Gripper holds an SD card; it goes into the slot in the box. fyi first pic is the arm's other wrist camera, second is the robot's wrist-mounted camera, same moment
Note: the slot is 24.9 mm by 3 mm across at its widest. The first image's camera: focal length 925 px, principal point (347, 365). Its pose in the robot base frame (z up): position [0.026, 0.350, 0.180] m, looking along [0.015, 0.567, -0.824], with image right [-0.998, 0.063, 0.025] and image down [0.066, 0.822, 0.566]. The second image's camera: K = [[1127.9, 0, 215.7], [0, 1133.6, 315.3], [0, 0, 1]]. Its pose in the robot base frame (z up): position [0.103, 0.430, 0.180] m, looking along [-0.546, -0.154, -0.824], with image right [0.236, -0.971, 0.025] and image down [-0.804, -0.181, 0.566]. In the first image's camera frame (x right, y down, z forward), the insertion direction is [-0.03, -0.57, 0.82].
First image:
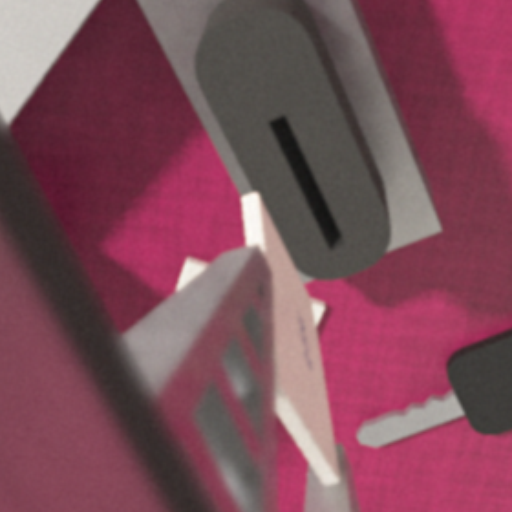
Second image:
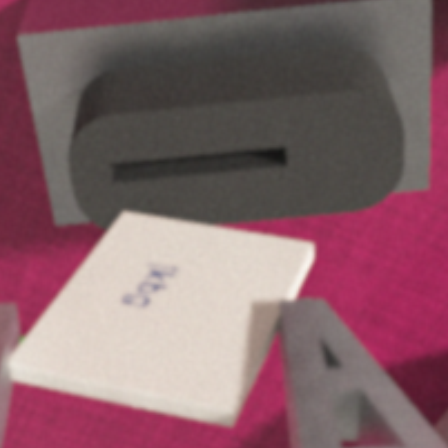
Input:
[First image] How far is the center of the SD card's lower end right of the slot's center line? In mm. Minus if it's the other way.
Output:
-4.0

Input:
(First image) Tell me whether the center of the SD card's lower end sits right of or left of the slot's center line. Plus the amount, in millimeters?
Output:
left, 4.0 mm

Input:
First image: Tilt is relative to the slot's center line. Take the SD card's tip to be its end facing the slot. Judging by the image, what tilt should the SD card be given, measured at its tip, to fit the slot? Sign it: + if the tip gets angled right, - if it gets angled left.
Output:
8°

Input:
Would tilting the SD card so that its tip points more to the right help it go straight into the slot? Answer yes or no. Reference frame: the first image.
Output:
yes

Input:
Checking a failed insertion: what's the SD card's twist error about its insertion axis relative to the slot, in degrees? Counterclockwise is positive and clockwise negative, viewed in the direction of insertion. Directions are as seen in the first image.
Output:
-5°

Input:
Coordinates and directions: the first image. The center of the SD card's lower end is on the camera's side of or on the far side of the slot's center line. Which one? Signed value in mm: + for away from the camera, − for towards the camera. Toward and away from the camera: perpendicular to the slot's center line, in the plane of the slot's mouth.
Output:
-0.5

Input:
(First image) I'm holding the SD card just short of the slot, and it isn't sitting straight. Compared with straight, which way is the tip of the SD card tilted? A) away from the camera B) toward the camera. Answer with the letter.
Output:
B

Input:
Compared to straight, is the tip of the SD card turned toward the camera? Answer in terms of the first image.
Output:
Yes
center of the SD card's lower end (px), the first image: (279, 252)
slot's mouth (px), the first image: (308, 186)
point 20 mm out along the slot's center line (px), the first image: (307, 241)
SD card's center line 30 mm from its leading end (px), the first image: (303, 427)
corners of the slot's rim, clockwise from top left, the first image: (267, 122), (285, 114), (346, 244), (330, 251)
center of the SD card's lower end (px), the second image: (217, 233)
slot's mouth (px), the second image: (198, 165)
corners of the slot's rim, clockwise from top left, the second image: (109, 164), (286, 146), (287, 166), (112, 183)
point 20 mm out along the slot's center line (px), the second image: (200, 237)
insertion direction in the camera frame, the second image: [-0.03, -0.57, 0.82]
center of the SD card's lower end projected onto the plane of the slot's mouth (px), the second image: (212, 142)
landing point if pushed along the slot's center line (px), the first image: (284, 181)

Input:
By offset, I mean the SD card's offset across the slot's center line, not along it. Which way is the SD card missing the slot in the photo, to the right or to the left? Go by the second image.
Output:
It's missing it to the right.

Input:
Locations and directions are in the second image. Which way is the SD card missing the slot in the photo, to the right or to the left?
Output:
It's missing it to the right.

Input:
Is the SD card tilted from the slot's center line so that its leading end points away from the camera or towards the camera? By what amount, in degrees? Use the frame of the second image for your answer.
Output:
towards, 1°
